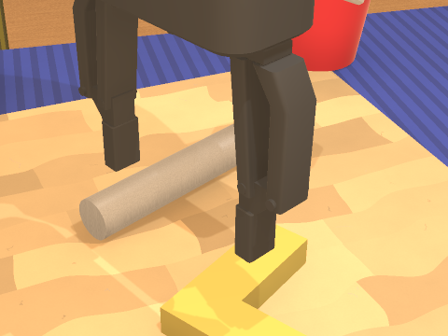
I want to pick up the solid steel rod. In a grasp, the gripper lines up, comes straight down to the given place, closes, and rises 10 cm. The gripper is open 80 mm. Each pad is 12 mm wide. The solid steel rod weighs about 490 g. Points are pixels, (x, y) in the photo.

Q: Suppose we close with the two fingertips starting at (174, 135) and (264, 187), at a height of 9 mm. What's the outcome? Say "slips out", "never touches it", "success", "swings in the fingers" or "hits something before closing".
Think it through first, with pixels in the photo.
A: Way in: clear.
The fingers overlap it by 16 mm from their tips.
Width at the pads: 24 mm
Once gripped, the pads press on it head-on.
Weight: about 490 g
Center of mass: (183, 171), 27 mm horizontally from the middle of where it's gripped
The pads can hold that.
Answer: success
